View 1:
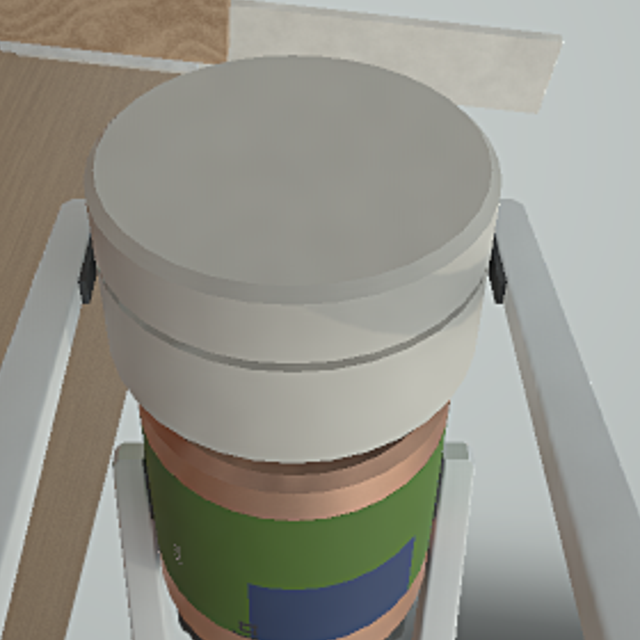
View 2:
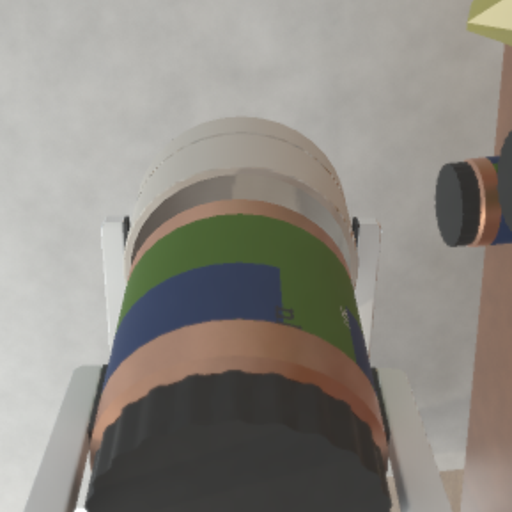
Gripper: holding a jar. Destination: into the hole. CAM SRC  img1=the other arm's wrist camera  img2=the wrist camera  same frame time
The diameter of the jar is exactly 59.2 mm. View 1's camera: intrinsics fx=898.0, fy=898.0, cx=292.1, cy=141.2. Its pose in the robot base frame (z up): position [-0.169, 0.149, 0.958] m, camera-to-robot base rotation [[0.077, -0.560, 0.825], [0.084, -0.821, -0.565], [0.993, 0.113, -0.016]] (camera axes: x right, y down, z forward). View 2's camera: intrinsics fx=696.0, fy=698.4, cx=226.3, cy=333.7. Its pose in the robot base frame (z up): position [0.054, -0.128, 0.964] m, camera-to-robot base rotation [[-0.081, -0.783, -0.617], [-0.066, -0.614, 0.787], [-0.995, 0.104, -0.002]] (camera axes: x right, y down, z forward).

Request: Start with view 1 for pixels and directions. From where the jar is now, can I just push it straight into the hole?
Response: Yes. It's lined up and straight, so slide it straight in.
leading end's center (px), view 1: [293, 346]
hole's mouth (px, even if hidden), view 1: [292, 308]
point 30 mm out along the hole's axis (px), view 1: [292, 418]
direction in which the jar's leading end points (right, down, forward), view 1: [0.00, -0.83, -0.56]
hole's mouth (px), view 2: [240, 276]
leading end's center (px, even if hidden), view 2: [239, 296]
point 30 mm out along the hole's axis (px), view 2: [239, 344]
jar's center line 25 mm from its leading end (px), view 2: [238, 357]
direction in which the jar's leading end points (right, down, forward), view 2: [0.02, -0.62, 0.78]
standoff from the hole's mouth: 1.02 cm
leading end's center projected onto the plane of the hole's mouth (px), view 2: [239, 275]
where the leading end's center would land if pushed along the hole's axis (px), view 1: [293, 306]
